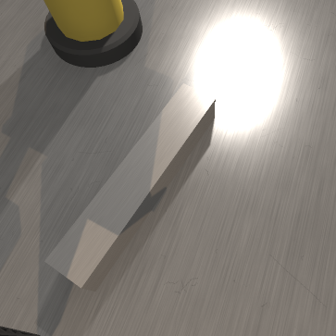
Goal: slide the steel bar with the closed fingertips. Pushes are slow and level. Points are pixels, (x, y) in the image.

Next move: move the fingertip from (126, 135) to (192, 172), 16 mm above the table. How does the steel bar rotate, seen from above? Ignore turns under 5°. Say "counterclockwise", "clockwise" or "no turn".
clockwise
